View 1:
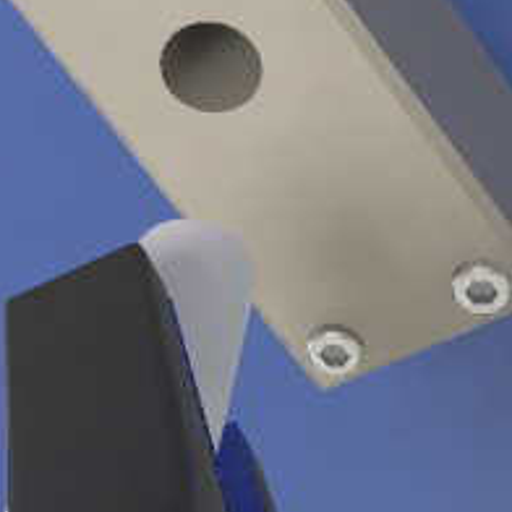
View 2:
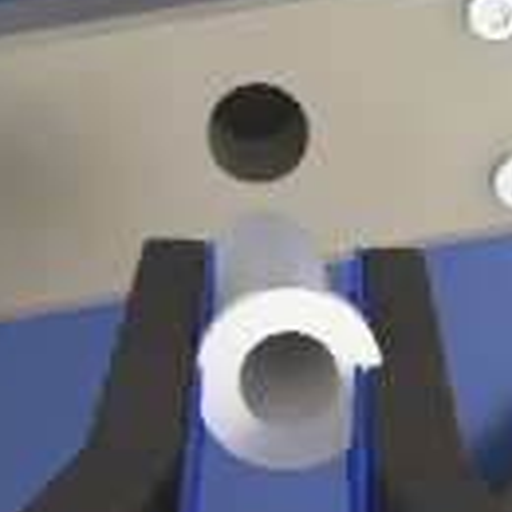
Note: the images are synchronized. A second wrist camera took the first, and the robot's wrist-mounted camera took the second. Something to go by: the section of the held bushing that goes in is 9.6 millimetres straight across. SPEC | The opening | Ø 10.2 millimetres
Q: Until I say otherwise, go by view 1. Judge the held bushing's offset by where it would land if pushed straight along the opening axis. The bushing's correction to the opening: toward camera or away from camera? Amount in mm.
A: Away from camera, 3 mm.
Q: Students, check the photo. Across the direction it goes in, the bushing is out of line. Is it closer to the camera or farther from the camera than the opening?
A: Closer
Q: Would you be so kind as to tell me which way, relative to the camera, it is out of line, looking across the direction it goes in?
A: Toward the camera
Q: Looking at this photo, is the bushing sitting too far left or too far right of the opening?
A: It's sitting too far right.
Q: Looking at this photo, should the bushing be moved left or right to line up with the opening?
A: It should be moved left.
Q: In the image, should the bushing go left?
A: Yes
